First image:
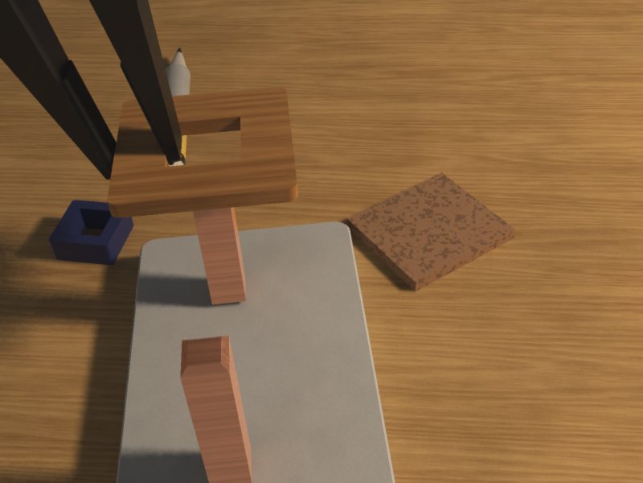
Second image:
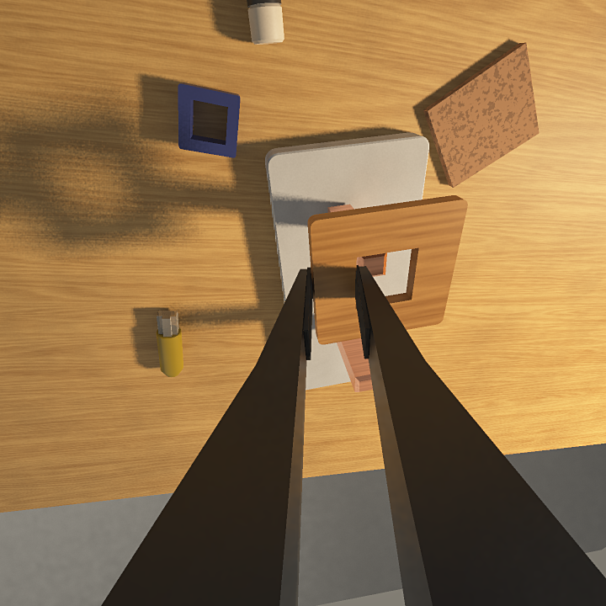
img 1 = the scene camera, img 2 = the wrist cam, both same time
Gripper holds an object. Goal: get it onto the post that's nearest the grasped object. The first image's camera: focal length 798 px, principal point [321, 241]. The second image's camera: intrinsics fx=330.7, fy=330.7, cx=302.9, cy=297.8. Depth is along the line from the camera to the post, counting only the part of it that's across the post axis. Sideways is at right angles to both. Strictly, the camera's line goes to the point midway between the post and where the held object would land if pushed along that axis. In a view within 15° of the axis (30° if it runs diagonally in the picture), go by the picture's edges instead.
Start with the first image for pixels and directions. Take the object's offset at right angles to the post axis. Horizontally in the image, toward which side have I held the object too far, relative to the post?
The right.
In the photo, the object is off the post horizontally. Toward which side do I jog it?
The left side
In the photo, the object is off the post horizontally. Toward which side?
The right side
